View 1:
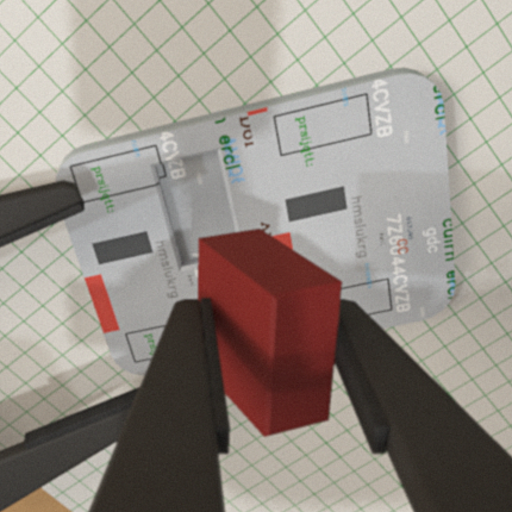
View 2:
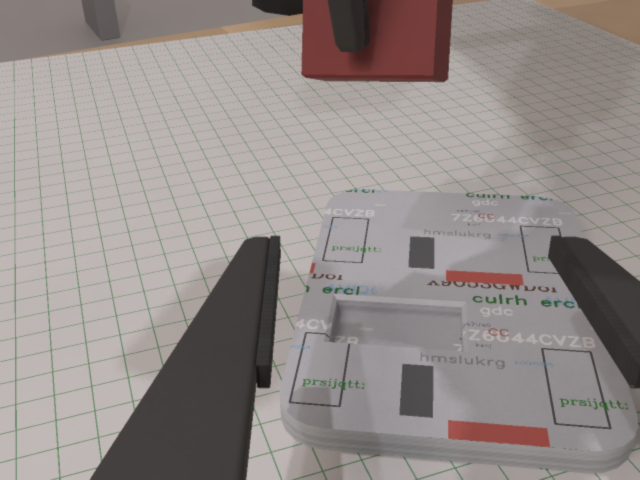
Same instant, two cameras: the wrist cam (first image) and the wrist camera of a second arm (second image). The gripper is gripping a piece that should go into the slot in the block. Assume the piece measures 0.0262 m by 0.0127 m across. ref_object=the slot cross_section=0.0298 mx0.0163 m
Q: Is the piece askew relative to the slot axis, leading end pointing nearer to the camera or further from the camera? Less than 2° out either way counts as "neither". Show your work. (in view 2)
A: If it were straight, the piece would be seen about 70° from end-on
It's seen about 93° from end-on
Its tail end leans 93 - 70 = 23° further from the camera, so its leading end points nearer to the camera
Final answer: nearer
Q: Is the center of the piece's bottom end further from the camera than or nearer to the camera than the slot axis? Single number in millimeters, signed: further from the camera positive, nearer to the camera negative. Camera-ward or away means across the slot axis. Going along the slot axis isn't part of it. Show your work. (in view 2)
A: View 2: leading end at (375, 80), slot at (397, 321)
View 1: leading end at (226, 296), slot at (199, 212)
Let g be the gap along the axis, d the offset away from view 2's camera, and s the offset to the right in view 2
s ≈ -6.1 mm
In view 2 it looks 46.9 mm out along the axis: 0.79 g + 0.62 d + 0.01 s = 46.9
In view 1 it looks 3.9 mm across the axis (right is positive): 0.98 d + 0.19 s = 3.9
Solving: g = 55.4 mm, d = 5.2 mm
Final answer: +5.2
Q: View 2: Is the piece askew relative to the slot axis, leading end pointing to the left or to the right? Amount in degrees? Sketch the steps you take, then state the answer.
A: Leading end at (375, 80)
10 mm back along its center line: (377, 27)
If it were straight, that would be at (375, 29)
The difference has a component of 0.9 px to the right
At about 5.23 px/mm, that's 0.9 / 5.23 = 0.2 mm
Its tail end leans asin(0.2 / 10) = 1° that way, so its leading end points to the left
Final answer: 1° left
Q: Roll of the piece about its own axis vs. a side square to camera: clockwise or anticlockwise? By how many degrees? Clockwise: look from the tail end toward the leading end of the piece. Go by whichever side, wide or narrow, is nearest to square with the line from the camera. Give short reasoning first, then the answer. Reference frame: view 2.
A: Across its leading end, its midline runs from (316, 79) to (437, 80)
Square to the camera, that would run from (311, 78) to (439, 81)
So it's rolled about 18° clockwise
Final answer: 18° clockwise
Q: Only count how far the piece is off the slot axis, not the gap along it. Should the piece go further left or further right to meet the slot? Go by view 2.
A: right
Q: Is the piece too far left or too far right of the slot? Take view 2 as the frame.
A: left
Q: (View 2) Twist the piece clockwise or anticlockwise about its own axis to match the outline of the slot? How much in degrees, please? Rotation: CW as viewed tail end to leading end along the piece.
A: 14° anticlockwise
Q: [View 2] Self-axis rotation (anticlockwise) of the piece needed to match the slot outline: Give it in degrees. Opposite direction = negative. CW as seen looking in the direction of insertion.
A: +14
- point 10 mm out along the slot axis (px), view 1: (200, 229)
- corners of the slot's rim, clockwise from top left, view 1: (154, 167), (217, 151), (240, 255), (182, 268)
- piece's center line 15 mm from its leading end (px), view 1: (263, 328)
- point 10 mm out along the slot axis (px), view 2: (398, 285)
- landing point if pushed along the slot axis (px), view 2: (371, 306)
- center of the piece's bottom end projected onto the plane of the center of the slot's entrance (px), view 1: (212, 186)
